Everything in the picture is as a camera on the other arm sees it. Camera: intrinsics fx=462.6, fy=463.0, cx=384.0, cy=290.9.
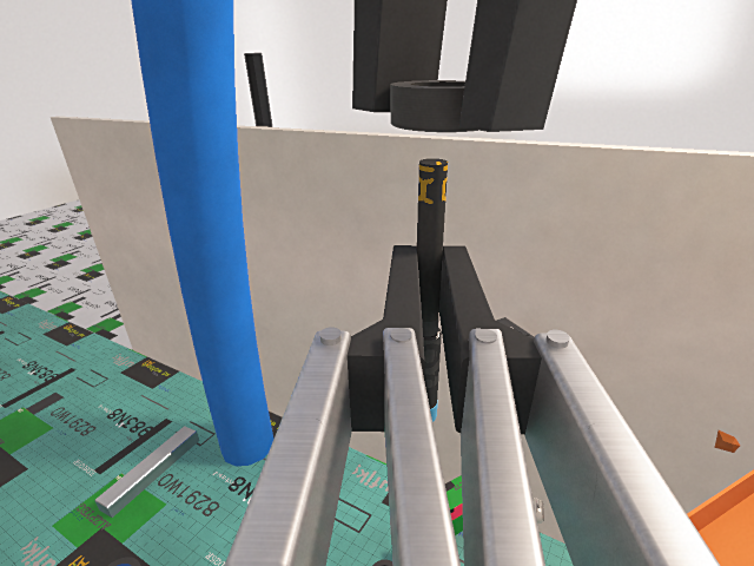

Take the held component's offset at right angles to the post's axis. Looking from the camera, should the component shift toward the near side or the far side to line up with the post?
Far side
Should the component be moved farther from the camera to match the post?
Yes
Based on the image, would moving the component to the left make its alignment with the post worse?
No
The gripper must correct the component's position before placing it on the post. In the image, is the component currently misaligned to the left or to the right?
To the right
